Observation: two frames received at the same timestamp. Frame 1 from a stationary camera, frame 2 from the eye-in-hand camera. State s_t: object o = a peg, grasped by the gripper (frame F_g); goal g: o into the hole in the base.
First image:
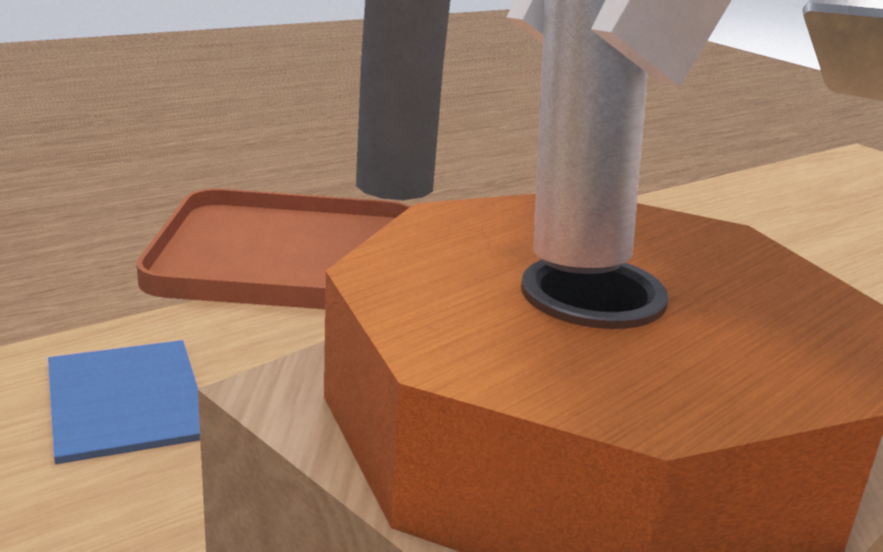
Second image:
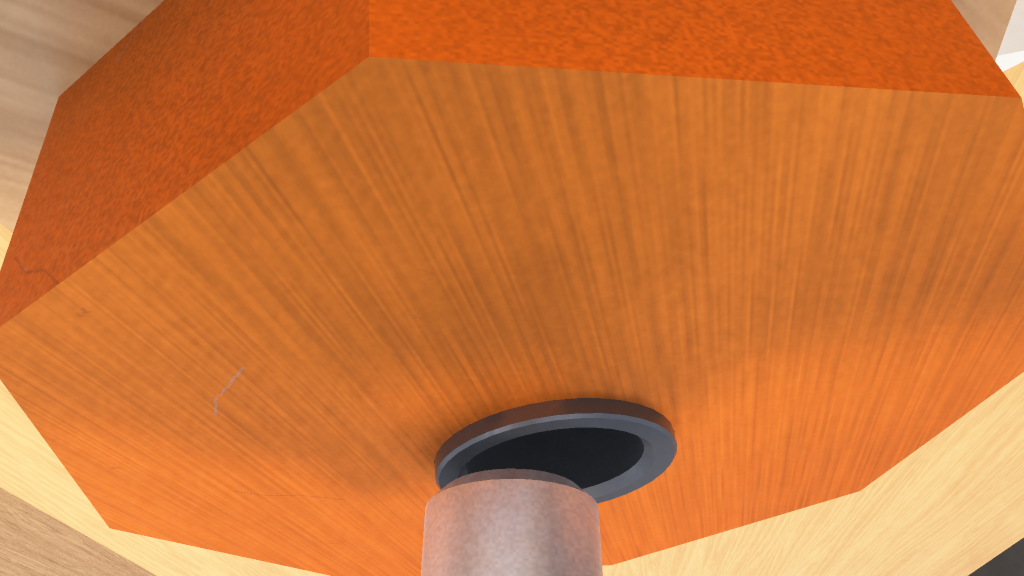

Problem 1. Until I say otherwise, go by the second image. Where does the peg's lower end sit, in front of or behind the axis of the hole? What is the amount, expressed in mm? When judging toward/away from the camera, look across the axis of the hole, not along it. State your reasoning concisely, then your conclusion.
The second image: tip at (511, 495), hole at (557, 471)
The first image: tip at (582, 260), hole at (594, 284)
Let g be the gap along the axis, d the offset away from the second image's camera, and s the offset to the right in the second image
s ≈ -6.0 mm
In the second image it looks 2.0 mm out along the axis: 0.93 g + 0.37 d + 0.01 s = 2.0
In the first image it looks -3.4 mm across the axis (right is positive): -0.67 d + 0.74 s = -3.4
Solving: g = 2.8 mm, d = -1.6 mm
Answer: in front, 1.6 mm

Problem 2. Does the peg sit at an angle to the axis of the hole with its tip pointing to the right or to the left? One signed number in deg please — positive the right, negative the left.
+6
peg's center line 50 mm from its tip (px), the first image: (597, 18)
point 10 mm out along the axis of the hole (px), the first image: (601, 240)
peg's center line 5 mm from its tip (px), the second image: (511, 536)
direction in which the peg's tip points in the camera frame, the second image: [0.00, -0.82, 0.58]
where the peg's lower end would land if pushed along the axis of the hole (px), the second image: (509, 473)
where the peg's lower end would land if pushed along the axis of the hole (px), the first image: (580, 271)

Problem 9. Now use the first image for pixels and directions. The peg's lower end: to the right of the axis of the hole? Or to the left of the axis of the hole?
left

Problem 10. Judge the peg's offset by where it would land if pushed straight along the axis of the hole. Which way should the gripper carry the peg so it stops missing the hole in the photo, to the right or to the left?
It should carry it to the right.

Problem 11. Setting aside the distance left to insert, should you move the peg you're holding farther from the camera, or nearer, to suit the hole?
Nearer

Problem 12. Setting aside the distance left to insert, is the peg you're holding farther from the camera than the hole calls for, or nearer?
Farther
